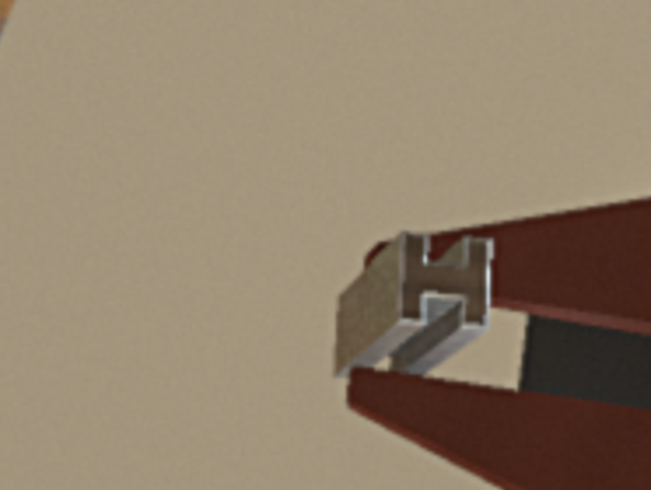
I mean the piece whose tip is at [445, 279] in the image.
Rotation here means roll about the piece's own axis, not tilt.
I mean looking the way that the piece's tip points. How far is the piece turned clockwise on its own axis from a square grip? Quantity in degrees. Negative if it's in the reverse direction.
+5

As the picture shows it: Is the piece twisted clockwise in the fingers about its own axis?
No
